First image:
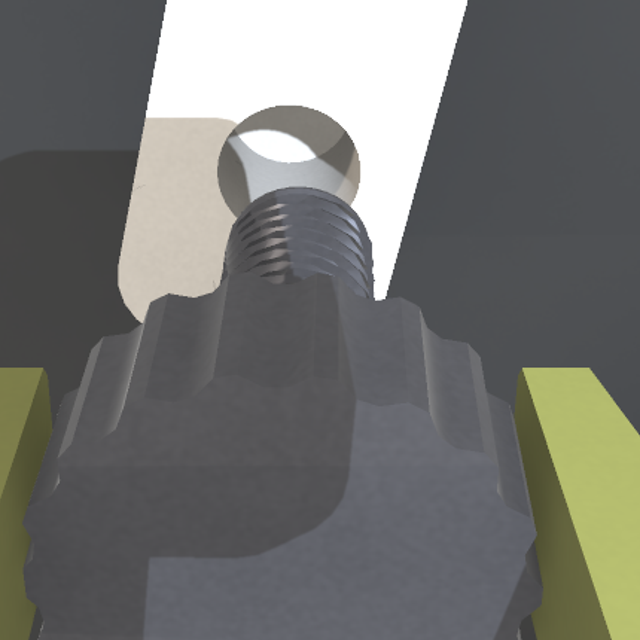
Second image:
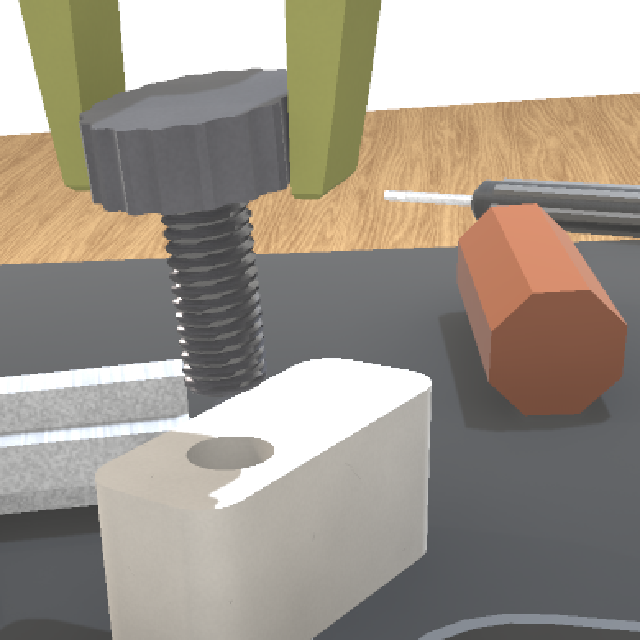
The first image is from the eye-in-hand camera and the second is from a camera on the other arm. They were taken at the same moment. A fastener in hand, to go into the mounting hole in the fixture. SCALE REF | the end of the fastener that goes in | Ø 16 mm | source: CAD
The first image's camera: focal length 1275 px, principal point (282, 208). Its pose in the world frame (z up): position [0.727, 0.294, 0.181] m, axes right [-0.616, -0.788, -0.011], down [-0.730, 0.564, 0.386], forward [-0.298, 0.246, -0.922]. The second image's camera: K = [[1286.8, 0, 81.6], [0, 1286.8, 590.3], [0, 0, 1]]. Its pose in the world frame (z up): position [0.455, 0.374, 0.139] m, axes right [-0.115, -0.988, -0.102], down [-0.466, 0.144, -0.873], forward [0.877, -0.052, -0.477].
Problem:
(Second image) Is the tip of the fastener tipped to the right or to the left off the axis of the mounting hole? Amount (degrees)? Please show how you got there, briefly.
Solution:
Tip at (226, 380)
50 mm back along its center line: (192, 104)
If it were straight, that would be at (212, 98)
The difference has a component of 19.9 px to the left
At about 6.01 px/mm, that's 19.9 / 6.01 = 3.3 mm
Its rear end leans asin(3.3 / 50) = 4° that way, so its tip points to the right
Final answer: 4 deg right

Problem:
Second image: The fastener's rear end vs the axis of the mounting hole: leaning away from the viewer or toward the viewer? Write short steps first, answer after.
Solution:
If it were straight, the fastener would be seen about 70° from end-on
It's seen about 67° from end-on
Its rear end leans 70 - 67 = 3° toward the viewer, so its tip points away from the viewer
Final answer: toward

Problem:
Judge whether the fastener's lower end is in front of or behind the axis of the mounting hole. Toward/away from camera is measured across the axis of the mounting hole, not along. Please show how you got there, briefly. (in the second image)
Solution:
The second image: tip at (226, 380), mounting hole at (230, 452)
The first image: tip at (299, 247), mounting hole at (289, 173)
Let g be the gap along the axis, d the offset away from the second image's camera, and s the offset to the right in the second image
s ≈ 0.0 mm
In the second image it looks 13.4 mm out along the axis: 0.92 g + 0.39 d = 13.4
In the first image it looks 8.1 mm out along the axis: 0.36 g - 0.83 d - 0.43 s = 8.1
Solving: g = 15.8 mm, d = -2.9 mm
Final answer: in front
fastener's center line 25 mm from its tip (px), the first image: (291, 382)
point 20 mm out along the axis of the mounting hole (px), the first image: (287, 242)
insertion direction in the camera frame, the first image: [0.01, -0.39, 0.92]
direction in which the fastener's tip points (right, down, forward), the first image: [0.04, -0.46, 0.89]
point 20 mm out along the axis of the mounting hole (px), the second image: (225, 353)
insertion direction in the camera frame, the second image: [0.10, 0.87, 0.48]
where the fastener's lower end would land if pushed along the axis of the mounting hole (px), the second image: (230, 458)
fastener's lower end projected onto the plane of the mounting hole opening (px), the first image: (299, 193)

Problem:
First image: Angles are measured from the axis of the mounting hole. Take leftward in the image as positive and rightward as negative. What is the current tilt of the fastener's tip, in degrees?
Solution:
-2°

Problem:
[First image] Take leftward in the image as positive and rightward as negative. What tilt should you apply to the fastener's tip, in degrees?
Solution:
2°
